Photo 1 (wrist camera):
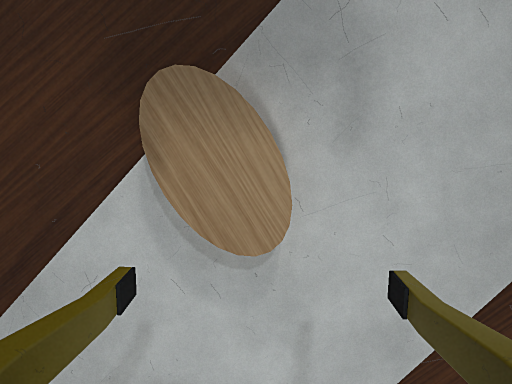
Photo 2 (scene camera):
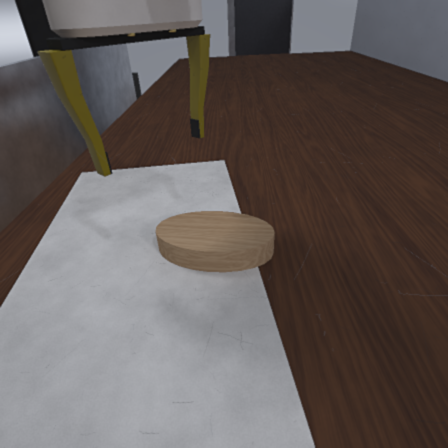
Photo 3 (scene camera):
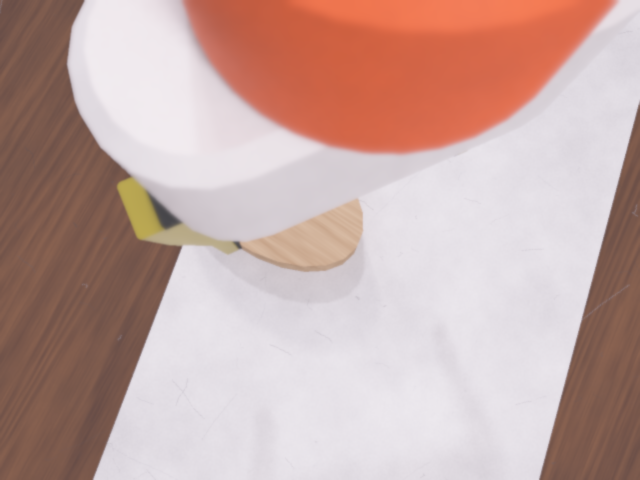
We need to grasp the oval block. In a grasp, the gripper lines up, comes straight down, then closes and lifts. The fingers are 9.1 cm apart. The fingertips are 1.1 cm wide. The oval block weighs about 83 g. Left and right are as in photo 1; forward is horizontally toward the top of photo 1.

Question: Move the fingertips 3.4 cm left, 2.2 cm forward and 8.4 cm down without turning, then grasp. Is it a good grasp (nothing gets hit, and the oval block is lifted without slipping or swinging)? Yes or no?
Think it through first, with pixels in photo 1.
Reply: Open fingertips: (122, 185) and (282, 187)
Their height above the table: 1.5 cm
Way in: a finger hits the oval block at (285, 198).
Answer: No

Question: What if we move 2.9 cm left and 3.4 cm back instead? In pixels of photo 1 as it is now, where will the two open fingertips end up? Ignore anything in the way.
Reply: (63, 364) and (304, 368)

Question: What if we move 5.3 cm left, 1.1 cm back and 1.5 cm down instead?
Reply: (18, 292) and (242, 295)

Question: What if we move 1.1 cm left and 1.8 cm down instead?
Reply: (123, 263) and (346, 266)
